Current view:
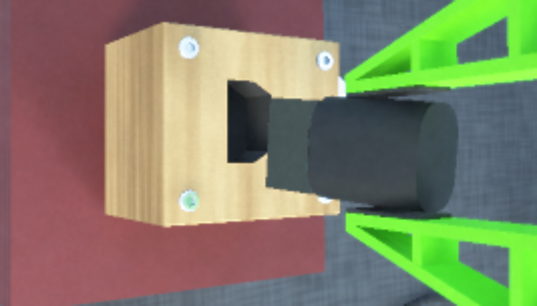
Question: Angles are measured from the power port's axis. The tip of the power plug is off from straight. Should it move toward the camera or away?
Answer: away
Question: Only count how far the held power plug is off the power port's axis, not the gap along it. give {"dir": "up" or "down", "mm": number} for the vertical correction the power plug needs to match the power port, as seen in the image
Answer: {"dir": "up", "mm": 5.2}
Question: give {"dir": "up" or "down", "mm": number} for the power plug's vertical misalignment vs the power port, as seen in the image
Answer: {"dir": "down", "mm": 5.2}
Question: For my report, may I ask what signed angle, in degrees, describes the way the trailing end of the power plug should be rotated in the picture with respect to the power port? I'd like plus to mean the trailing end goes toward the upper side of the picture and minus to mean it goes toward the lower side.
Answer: +6°
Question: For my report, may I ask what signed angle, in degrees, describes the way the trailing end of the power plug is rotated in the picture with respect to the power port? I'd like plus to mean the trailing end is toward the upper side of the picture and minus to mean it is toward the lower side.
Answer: -6°
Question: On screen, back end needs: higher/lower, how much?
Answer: Higher, 6°
